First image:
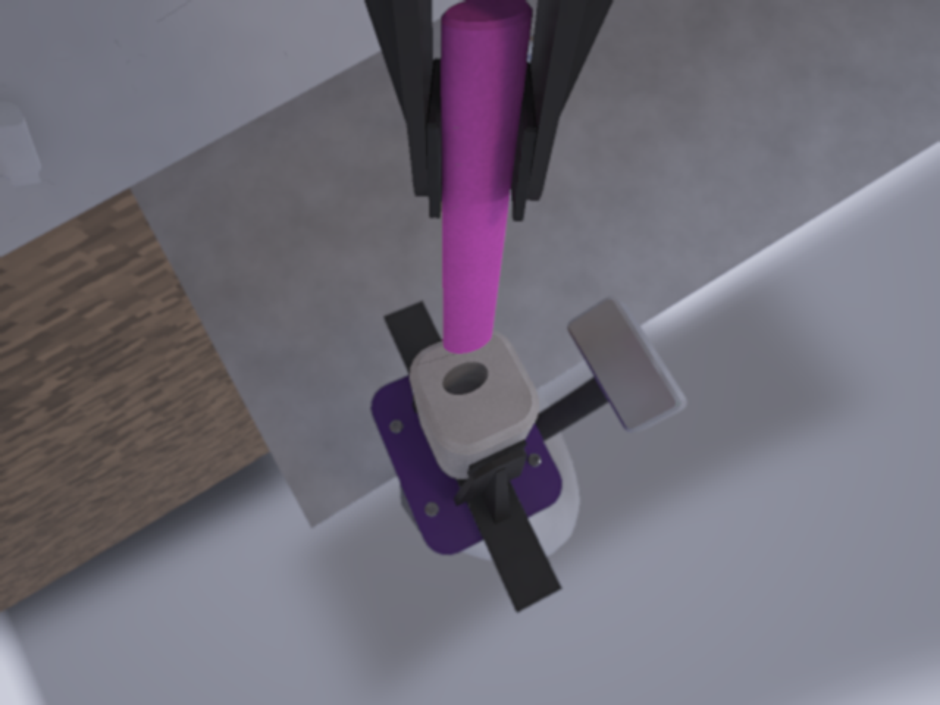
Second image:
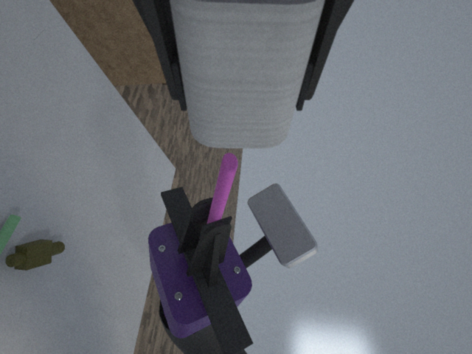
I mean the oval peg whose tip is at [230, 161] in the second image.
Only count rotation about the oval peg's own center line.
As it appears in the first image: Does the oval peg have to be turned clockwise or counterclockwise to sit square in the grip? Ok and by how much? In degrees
clockwise, 27 deg

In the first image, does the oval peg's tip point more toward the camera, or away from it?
away

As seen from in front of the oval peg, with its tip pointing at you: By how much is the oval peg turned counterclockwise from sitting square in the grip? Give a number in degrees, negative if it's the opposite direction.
-27
